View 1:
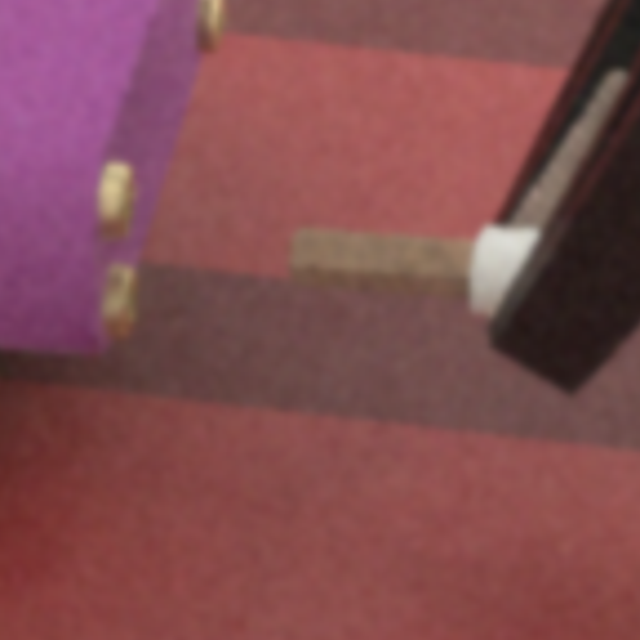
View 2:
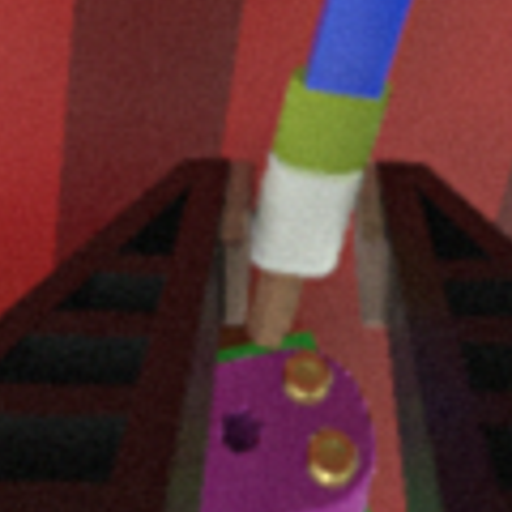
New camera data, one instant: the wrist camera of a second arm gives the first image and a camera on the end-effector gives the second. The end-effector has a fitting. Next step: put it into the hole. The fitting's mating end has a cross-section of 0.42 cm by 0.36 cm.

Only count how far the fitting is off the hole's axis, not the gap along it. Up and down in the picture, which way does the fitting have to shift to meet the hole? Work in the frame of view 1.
Up
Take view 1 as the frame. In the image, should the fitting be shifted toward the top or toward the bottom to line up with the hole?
Toward the top
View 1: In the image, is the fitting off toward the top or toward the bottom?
Bottom
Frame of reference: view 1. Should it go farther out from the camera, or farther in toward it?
Farther out from the camera, 0.8 mm.
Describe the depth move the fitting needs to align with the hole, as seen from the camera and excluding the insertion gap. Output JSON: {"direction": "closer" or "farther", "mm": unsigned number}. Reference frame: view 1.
{"direction": "farther", "mm": 0.8}
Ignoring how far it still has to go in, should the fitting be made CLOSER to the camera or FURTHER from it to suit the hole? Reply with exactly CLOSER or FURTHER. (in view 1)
FURTHER
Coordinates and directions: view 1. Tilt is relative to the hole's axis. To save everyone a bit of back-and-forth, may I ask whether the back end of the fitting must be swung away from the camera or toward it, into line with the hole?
Away
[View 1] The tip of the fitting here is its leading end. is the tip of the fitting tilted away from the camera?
yes
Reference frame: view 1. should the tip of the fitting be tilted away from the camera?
no
